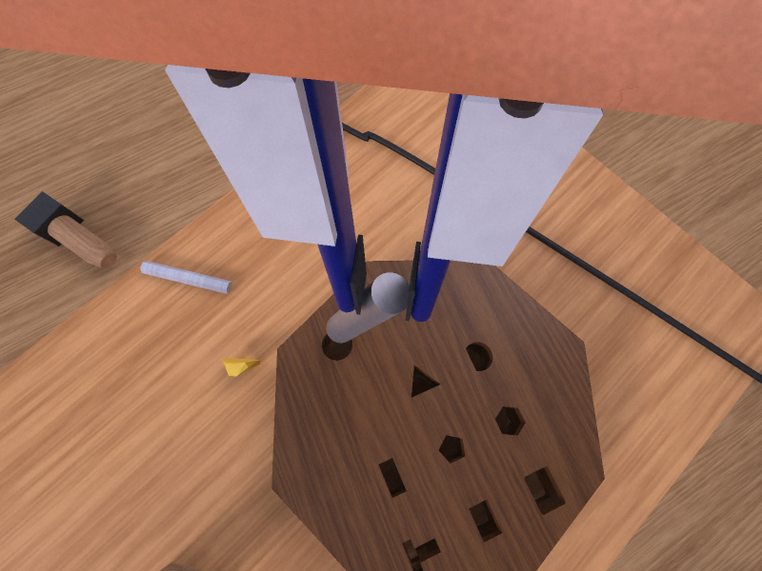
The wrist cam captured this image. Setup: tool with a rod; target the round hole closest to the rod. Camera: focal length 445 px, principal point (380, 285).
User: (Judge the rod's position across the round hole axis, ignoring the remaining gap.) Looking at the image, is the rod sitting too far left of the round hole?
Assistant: No
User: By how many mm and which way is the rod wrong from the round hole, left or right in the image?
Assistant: 2 mm right
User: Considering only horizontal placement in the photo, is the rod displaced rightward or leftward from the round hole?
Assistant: It's displaced rightward.
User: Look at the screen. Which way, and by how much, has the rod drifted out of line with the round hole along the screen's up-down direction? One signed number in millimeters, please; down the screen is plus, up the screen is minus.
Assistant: -7 mm
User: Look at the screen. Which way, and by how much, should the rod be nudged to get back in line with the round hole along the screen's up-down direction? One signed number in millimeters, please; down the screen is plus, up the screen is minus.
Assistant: +7 mm
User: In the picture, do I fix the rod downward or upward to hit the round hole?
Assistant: Fix it downward in the picture.
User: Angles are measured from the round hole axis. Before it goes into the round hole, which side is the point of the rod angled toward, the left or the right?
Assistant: It's angled toward the left.
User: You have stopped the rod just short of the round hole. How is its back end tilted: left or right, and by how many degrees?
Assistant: Right, 17°
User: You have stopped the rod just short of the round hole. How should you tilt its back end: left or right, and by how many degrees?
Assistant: Left, 17°
